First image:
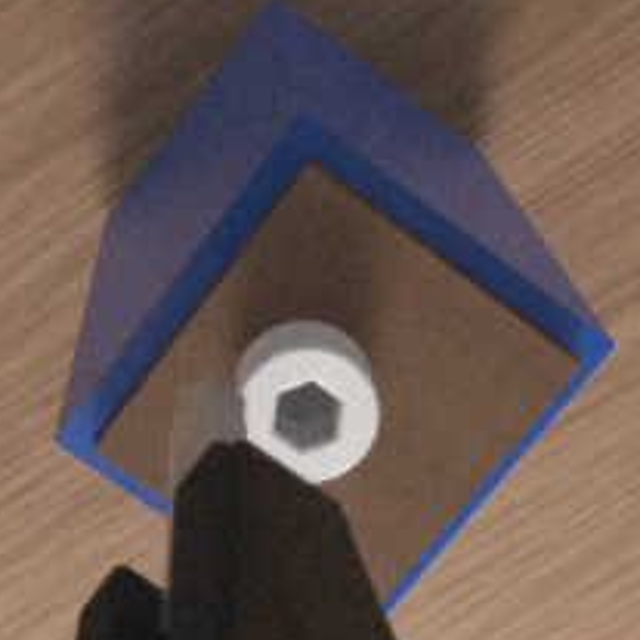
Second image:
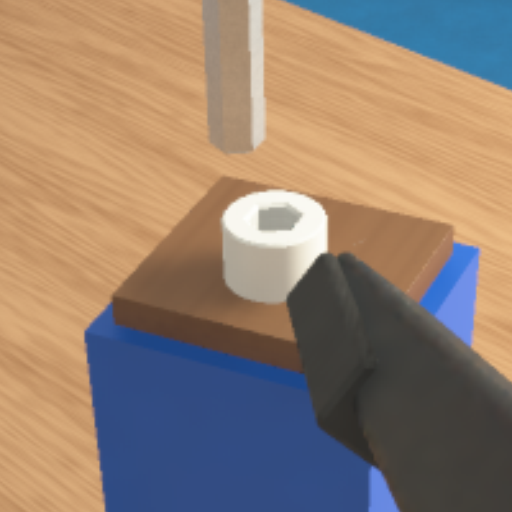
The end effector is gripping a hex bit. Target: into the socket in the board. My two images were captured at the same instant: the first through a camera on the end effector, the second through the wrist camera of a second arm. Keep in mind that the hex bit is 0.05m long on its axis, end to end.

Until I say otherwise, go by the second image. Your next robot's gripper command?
Shift the hex bit 5.2 mm to the right and 12.2 mm further from the camera. Then slide it straight in.
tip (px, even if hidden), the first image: (208, 410)
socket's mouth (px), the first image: (307, 416)
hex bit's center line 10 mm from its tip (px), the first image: (208, 443)
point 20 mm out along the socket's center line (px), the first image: (316, 477)
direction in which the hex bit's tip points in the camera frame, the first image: [0.00, -0.38, 0.93]
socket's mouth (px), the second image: (273, 216)
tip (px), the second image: (237, 143)
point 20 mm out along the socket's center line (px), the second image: (271, 99)
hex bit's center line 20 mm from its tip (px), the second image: (232, 8)
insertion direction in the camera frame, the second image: [0.06, 0.74, 0.67]
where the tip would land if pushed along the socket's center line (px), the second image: (241, 260)
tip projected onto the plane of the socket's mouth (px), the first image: (209, 354)
